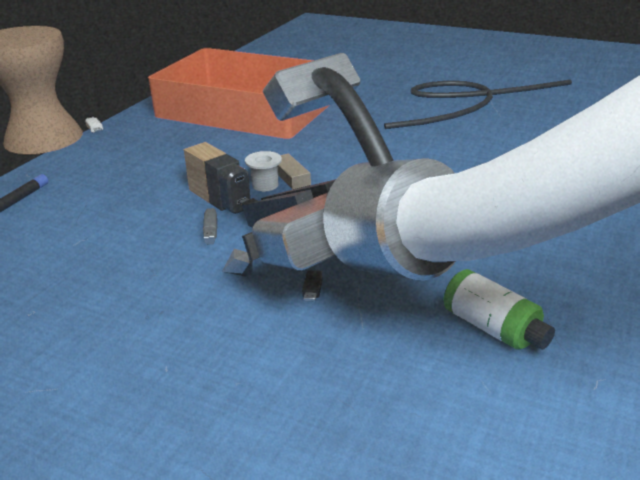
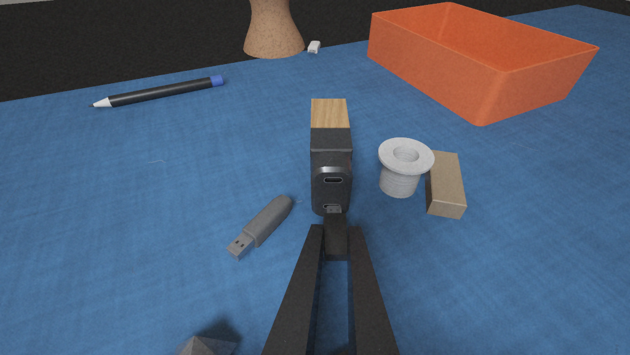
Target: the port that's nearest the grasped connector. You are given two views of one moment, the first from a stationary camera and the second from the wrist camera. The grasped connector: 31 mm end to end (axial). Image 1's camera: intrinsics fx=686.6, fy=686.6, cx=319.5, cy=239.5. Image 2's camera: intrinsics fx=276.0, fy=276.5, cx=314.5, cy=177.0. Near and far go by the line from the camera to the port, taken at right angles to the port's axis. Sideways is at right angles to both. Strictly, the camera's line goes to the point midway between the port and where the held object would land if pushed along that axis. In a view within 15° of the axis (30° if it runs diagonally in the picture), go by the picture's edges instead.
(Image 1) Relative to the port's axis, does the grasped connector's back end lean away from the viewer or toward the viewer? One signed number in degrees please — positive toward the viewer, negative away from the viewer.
0.3

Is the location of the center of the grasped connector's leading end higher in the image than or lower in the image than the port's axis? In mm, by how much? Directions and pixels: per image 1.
Higher, 1 mm

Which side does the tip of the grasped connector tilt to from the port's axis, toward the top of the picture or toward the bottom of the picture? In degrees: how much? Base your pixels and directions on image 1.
Up, 0.4°
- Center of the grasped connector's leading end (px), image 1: (243, 200)
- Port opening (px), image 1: (241, 200)
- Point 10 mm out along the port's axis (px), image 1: (248, 205)
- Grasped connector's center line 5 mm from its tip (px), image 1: (246, 202)
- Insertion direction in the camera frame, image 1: [-0.65, -0.39, 0.65]
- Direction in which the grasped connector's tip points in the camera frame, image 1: [-0.64, -0.40, 0.66]
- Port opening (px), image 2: (331, 206)
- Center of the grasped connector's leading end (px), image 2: (334, 206)
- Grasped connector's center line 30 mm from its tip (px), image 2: (336, 255)
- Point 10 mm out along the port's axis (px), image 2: (332, 220)
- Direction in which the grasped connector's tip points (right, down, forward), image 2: [0.01, -0.70, 0.71]
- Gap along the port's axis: 0 mm
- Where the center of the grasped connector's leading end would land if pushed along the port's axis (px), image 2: (334, 206)
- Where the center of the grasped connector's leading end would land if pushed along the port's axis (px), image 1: (243, 200)

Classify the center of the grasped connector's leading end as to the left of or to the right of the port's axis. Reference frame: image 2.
Right
